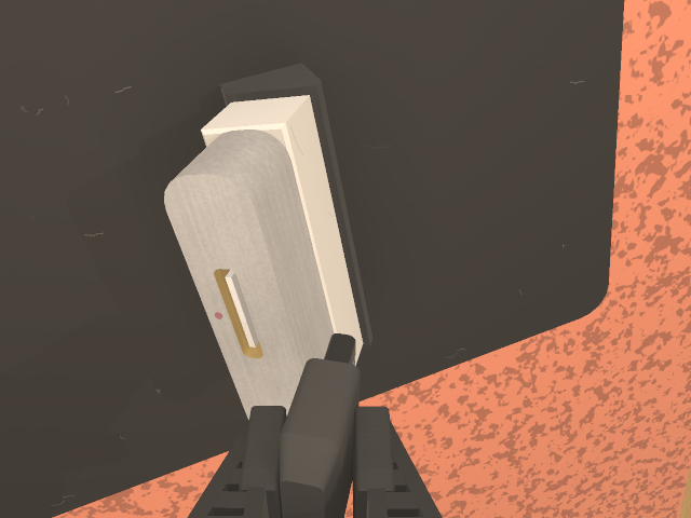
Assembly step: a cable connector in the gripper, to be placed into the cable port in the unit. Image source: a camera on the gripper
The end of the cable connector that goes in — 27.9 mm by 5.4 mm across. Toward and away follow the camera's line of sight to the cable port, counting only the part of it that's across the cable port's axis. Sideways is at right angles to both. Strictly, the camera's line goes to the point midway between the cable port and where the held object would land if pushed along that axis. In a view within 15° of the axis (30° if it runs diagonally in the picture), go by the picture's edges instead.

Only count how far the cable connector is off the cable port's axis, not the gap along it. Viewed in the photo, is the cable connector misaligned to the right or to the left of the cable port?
Right
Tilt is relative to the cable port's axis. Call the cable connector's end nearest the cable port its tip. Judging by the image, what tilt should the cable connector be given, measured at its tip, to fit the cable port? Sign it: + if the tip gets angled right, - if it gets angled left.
3°
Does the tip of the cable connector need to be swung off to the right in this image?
Yes.
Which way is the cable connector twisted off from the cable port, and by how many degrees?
Clockwise, 11°
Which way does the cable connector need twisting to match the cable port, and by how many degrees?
Counterclockwise, 11°
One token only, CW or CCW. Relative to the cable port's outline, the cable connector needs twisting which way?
CCW
